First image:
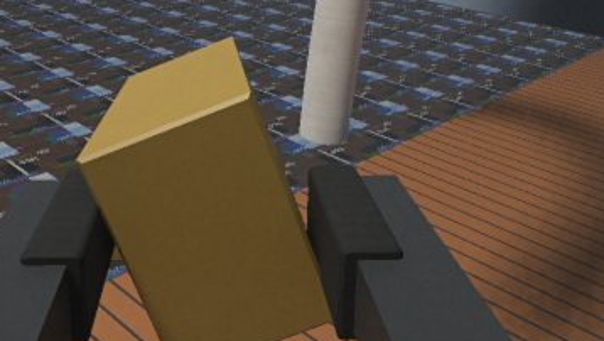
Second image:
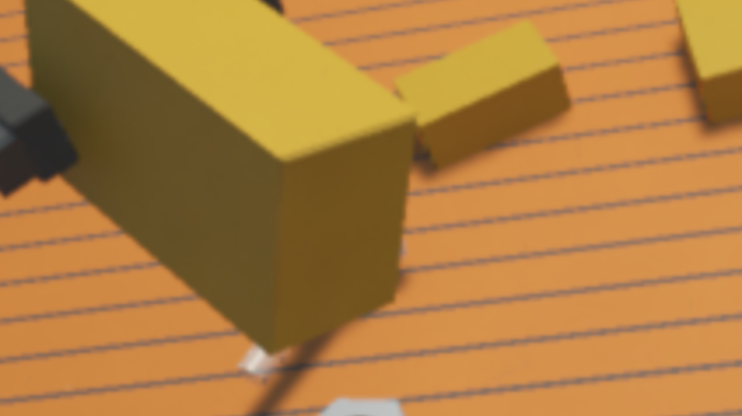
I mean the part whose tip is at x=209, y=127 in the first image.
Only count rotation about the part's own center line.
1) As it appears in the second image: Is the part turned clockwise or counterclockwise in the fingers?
clockwise

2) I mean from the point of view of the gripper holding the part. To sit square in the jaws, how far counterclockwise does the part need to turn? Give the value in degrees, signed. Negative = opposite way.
-21
